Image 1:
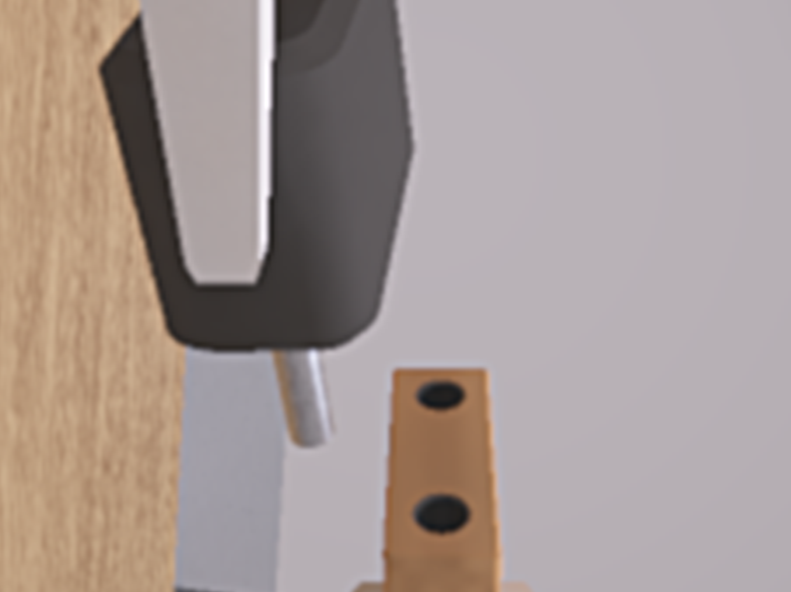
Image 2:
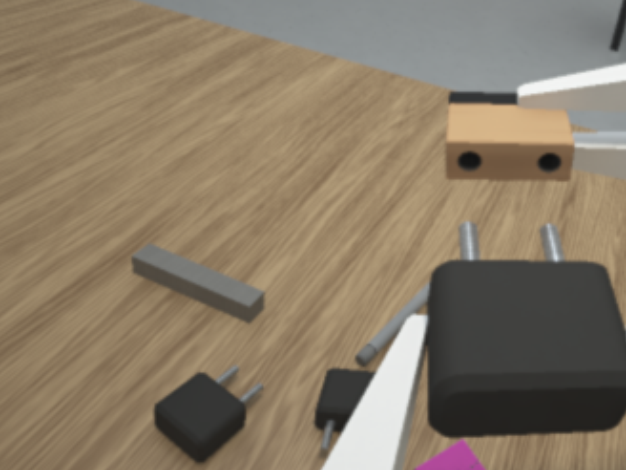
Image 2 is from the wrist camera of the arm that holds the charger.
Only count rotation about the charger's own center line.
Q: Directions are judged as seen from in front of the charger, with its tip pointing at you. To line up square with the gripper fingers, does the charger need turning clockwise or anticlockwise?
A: Clockwise
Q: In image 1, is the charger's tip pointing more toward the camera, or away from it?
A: Away
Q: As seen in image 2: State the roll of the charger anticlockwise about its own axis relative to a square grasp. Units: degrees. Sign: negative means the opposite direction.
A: -9
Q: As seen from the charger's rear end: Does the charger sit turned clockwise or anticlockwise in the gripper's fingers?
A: Clockwise
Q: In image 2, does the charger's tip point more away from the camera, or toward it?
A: Away
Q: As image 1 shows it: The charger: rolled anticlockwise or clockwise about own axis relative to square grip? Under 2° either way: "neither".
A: Clockwise
